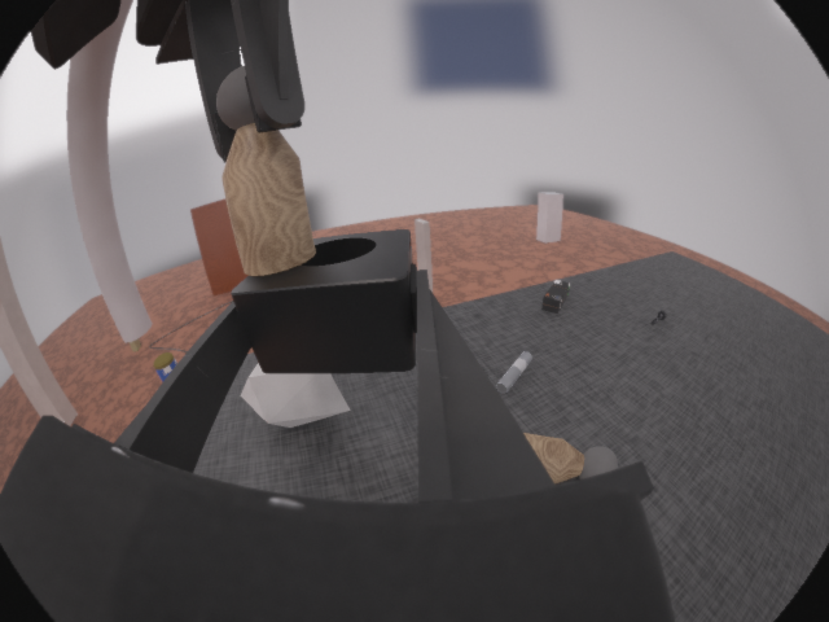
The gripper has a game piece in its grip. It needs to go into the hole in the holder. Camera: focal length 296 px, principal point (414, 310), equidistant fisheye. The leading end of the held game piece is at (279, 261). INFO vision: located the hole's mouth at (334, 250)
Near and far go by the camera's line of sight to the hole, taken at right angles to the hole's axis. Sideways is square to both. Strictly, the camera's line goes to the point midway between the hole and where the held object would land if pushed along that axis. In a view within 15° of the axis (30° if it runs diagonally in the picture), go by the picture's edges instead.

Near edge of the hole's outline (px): (341, 262)
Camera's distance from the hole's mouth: 11.2 cm
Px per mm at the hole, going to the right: 2.7
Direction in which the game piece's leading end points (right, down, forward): [0.08, 0.87, 0.49]
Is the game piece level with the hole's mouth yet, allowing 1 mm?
Yes
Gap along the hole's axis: 0.7 mm
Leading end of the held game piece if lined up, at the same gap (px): (334, 248)
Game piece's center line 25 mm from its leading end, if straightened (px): (265, 194)
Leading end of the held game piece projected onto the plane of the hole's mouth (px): (280, 263)
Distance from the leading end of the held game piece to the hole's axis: 21.0 mm
